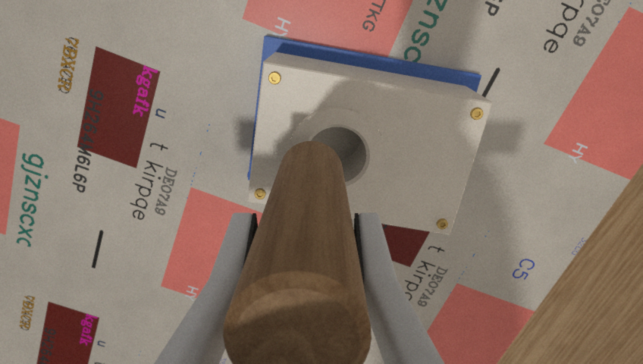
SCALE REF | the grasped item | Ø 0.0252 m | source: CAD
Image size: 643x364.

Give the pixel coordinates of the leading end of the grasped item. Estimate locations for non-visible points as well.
x=311, y=170
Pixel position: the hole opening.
x=336, y=156
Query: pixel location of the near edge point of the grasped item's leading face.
x=312, y=144
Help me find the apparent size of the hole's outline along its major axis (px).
60 px
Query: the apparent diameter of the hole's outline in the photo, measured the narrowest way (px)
56 px
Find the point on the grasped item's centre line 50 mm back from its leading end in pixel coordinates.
x=307, y=216
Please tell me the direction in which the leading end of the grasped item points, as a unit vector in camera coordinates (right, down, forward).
[0.00, -0.29, 0.96]
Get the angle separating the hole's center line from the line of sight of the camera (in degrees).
19 degrees
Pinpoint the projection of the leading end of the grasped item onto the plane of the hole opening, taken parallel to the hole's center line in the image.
x=312, y=161
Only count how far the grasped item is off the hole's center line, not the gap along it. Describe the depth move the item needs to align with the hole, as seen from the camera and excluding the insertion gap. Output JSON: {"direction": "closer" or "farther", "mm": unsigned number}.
{"direction": "closer", "mm": 2}
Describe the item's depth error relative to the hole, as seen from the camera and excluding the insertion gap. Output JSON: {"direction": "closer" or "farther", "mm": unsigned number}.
{"direction": "farther", "mm": 2}
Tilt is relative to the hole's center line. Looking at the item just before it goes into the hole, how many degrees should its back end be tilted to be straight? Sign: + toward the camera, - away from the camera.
-5°
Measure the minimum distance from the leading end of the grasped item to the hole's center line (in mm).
10 mm
